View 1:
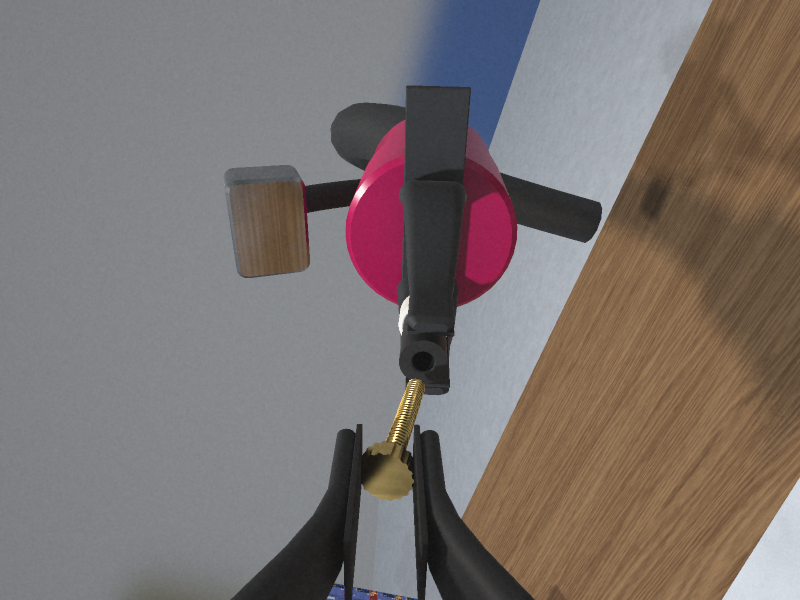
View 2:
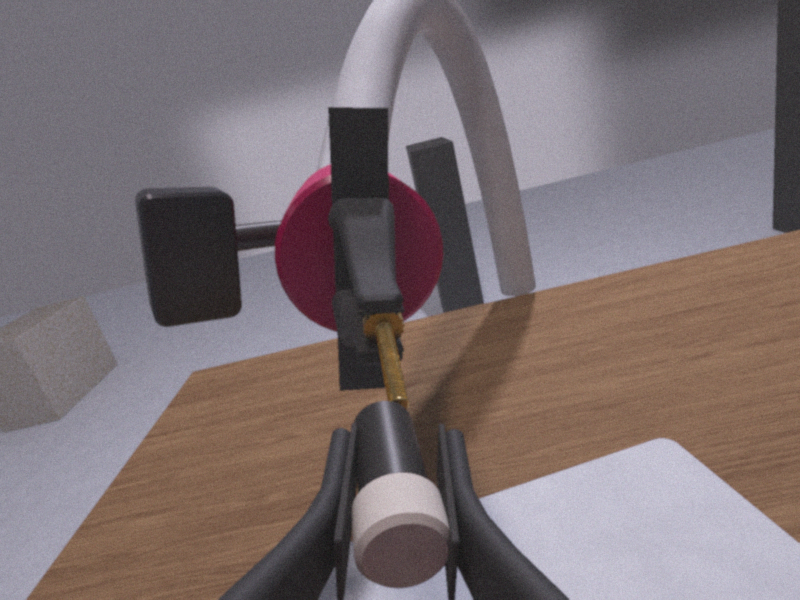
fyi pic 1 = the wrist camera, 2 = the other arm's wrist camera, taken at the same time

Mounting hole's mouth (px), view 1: (423, 362)
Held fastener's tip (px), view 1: (416, 385)
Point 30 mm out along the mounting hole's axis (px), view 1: (421, 428)
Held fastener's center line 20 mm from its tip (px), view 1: (401, 429)
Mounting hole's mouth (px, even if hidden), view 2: (382, 426)
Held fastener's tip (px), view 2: (399, 406)
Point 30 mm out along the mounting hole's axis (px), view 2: (371, 362)
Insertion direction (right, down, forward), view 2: [0.14, 0.38, -0.92]
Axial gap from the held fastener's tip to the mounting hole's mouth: 5.2 mm
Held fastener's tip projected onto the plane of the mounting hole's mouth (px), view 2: (402, 419)
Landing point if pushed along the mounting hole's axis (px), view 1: (416, 375)
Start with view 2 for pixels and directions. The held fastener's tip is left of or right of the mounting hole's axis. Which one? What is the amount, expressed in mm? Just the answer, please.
4.6 mm right
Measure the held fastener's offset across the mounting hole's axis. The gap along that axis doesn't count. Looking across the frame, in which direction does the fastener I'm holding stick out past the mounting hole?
To the right.
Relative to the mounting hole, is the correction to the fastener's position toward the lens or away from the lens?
Away from the lens
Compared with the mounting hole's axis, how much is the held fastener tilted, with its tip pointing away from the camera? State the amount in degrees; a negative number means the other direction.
9
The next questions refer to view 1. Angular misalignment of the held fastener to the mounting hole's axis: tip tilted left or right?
Right
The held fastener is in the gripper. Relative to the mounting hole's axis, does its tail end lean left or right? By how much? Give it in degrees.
9 degrees left
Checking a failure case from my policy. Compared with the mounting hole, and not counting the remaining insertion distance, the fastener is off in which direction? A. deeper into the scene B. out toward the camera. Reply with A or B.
A
